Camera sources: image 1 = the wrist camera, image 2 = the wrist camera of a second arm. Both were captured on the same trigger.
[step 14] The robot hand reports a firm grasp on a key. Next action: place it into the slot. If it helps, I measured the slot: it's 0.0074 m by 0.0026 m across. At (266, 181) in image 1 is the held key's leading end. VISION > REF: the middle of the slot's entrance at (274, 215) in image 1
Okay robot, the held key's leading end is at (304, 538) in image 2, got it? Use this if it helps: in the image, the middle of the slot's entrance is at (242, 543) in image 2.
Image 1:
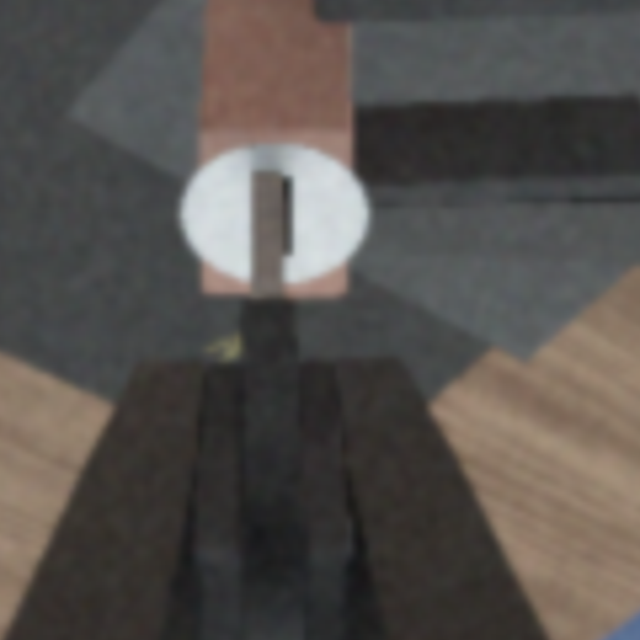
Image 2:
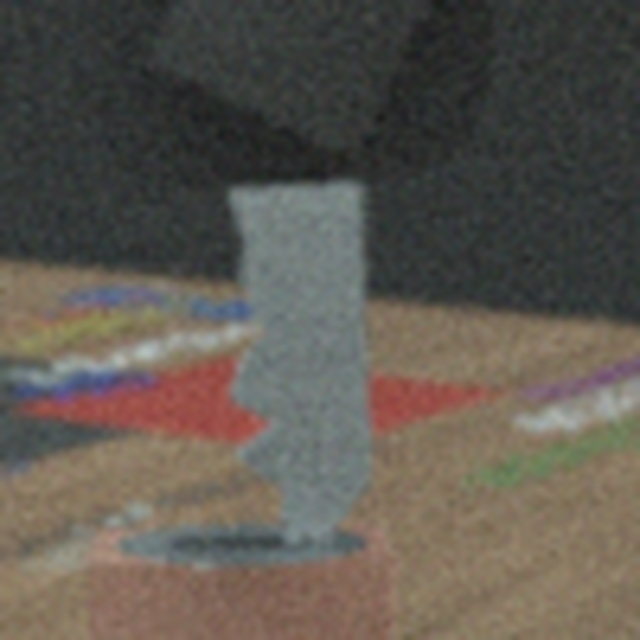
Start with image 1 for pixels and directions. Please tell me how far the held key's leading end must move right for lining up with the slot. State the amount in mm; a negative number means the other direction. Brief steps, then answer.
Tip at (266, 181), slot at (274, 215)
Gap along the axis ≈ 0.2 mm
Pushed straight in, it lands at (266, 180)
Its miss has a component of 8.4 px left
Scale that way ≈ 14.25 px/mm
Offset = 8.4 / 14.25 = 0.6 mm
Answer: 0.6

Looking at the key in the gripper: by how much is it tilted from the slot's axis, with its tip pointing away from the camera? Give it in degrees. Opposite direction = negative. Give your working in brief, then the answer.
If it were straight, the key would be seen about 40° from end-on
It's seen about 42° from end-on
Its rear end leans 42 - 40 = 2° farther from the camera, so its tip points closer to the camera
Answer: -2

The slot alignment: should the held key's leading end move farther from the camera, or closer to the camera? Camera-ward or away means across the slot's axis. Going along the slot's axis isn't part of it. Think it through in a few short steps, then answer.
Image 1: tip at (266, 181), slot at (274, 215)
Image 2: tip at (304, 538), slot at (242, 543)
Let g be the gap along the axis, d the offset away from image 1's camera, and s the offset to the right in image 1
s ≈ -0.6 mm
In image 1 it looks -2.3 mm out along the axis: 0.65 g + 0.76 d = -2.3
In image 2 it looks 0.3 mm out along the axis: 0.99 g - 0.17 s = 0.3
Solving: g = 0.2 mm, d = -3.2 mm
Answer: farther

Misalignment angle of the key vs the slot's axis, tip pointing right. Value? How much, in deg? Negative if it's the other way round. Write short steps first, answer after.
Tip at (266, 181)
30 mm back along its center line: (272, 522)
If it were straight, that would be at (260, 509)
The difference has a component of 11.6 px right
At about 16.95 px/mm, that's 11.6 / 16.95 = 0.7 mm
Its rear end leans asin(0.7 / 30) = 1° that way, so its tip points left
Answer: -1

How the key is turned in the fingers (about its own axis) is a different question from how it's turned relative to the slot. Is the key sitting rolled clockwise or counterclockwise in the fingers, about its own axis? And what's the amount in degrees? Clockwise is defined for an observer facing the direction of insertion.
0°

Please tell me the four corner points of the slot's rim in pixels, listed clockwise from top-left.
(256, 174), (293, 175), (292, 254), (256, 254)

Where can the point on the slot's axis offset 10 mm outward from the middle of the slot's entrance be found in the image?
(273, 313)

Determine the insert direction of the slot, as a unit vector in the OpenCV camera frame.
[0.01, -0.67, 0.74]

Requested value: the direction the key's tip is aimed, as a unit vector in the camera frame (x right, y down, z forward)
[-0.01, -0.70, 0.71]

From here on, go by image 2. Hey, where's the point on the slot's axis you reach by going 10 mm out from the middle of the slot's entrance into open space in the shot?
(239, 349)

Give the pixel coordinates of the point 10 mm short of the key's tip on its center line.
(295, 345)

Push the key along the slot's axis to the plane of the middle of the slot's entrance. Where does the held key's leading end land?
(304, 541)

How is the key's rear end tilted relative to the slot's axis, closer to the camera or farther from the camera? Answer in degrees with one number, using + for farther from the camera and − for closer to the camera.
-1

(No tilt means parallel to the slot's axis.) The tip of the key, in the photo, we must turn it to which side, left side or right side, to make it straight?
left

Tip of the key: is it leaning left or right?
Right.
